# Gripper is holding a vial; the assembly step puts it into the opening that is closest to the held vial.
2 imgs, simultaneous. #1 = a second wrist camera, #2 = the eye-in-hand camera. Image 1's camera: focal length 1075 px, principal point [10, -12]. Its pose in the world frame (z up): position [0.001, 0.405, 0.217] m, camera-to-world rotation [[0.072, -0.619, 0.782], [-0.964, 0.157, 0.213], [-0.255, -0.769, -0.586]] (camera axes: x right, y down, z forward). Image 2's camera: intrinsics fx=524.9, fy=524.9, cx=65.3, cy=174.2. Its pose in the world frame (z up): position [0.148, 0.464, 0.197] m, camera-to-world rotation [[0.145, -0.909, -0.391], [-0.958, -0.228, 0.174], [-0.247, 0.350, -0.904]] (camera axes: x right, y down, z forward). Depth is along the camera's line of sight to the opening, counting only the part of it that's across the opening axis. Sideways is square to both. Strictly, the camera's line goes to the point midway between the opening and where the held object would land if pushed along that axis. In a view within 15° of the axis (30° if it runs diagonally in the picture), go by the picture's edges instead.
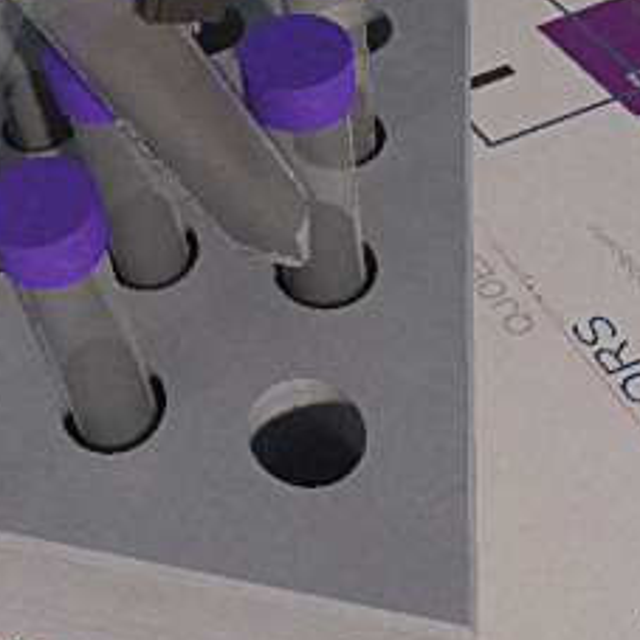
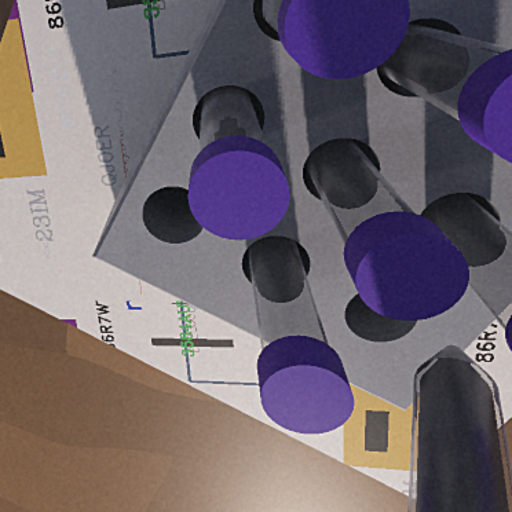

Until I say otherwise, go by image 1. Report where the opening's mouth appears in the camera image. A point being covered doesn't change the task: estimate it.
[305, 431]
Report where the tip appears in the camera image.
[297, 256]
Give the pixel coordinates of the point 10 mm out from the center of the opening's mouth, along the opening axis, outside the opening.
[298, 390]
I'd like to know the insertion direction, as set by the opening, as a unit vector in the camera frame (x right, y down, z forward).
[0.25, 0.77, 0.59]
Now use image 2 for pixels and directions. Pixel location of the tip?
[453, 352]
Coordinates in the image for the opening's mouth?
[380, 315]
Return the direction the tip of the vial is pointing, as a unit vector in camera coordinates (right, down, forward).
[0.54, -0.32, 0.78]
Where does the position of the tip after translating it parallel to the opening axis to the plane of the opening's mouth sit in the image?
[409, 283]
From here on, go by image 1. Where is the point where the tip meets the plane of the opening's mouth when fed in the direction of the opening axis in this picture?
[314, 363]
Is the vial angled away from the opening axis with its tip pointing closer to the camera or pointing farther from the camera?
Farther
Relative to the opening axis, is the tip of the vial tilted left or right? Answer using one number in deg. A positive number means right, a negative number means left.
18.3
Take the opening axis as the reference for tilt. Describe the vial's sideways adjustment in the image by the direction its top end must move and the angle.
Right, 18.3°
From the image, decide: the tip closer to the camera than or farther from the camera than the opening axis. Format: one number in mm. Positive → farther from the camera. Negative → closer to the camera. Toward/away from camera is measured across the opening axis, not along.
10
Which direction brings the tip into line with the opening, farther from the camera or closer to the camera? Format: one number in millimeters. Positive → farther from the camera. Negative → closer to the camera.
-10
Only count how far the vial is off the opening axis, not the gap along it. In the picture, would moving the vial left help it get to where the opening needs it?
Yes
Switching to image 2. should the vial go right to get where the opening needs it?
no
